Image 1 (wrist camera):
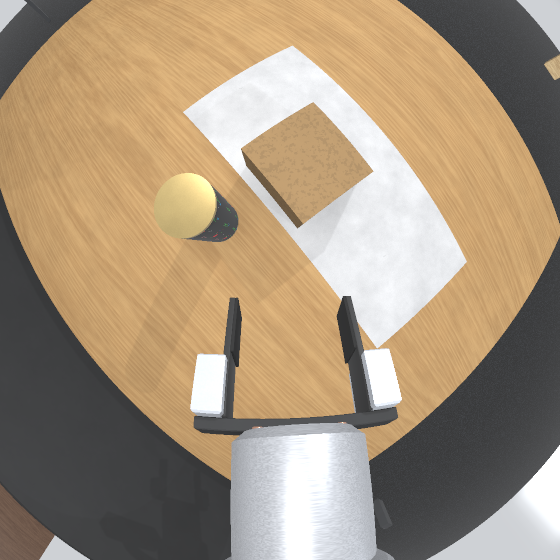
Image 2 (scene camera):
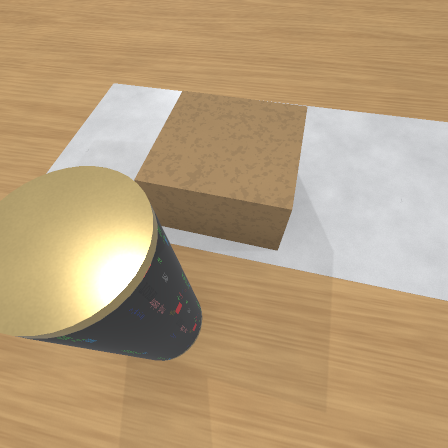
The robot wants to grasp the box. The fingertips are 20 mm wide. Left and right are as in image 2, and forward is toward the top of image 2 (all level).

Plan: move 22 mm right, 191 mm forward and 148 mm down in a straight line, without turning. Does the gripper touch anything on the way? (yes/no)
yes
